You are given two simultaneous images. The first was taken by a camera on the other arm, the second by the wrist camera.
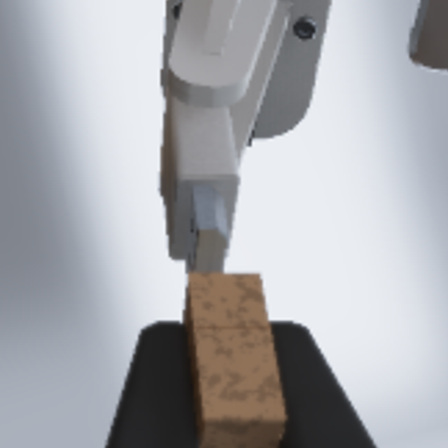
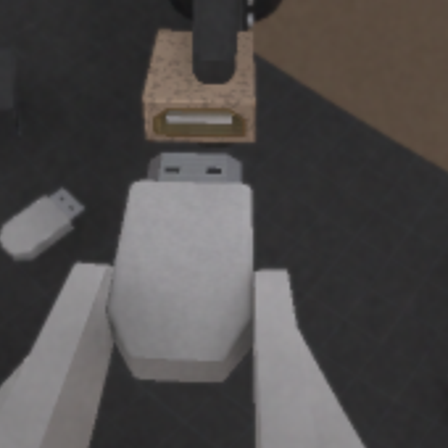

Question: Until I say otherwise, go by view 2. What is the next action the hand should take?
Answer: It's lined up and straight, so push it straight in.
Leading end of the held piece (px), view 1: (209, 265)
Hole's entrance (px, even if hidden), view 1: (216, 320)
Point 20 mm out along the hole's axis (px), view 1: (203, 219)
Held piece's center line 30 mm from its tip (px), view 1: (192, 132)
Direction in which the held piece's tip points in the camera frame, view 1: [0.00, 0.75, -0.67]
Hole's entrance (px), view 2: (199, 122)
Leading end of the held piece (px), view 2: (195, 163)
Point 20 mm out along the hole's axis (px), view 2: (191, 205)
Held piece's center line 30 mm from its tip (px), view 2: (181, 319)
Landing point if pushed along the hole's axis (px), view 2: (198, 122)
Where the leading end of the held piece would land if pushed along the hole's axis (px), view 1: (216, 320)
